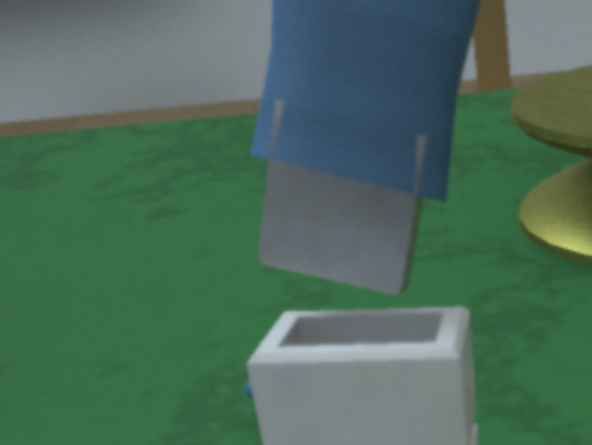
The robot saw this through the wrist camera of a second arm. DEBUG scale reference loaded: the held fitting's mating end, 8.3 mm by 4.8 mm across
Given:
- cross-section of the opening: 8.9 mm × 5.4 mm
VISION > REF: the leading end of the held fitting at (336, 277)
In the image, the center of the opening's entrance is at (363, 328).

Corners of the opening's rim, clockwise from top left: (297, 316), (444, 312), (435, 342), (277, 346)
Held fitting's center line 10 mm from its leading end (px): (362, 94)
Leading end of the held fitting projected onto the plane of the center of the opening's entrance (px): (341, 311)
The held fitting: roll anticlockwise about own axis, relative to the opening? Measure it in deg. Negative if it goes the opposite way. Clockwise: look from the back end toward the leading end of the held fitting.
0
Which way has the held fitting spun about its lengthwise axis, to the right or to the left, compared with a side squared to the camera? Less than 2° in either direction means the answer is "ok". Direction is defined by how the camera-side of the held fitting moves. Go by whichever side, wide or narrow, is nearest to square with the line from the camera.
Left
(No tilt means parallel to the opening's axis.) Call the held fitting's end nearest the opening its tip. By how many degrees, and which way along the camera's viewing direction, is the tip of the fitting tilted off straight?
10° toward the camera
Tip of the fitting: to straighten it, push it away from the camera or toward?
Away
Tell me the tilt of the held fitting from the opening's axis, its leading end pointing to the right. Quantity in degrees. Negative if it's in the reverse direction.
-17
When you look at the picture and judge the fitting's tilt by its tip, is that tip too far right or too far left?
The tip is too far left.
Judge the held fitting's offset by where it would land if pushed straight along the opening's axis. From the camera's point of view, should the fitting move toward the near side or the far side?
Toward the near side.
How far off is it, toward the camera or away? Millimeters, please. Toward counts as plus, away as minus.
-3.7 mm
